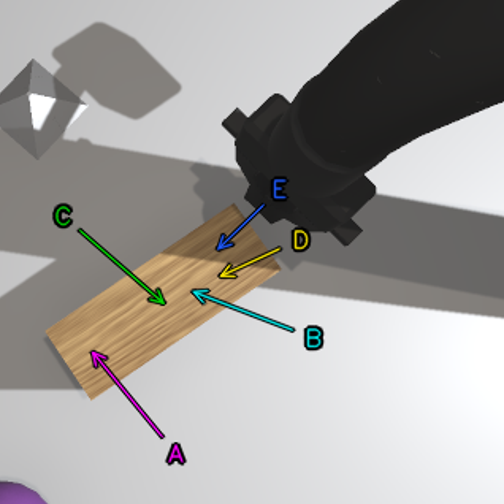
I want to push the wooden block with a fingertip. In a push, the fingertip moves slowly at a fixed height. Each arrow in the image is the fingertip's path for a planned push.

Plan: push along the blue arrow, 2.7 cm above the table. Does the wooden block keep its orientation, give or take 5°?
Yes
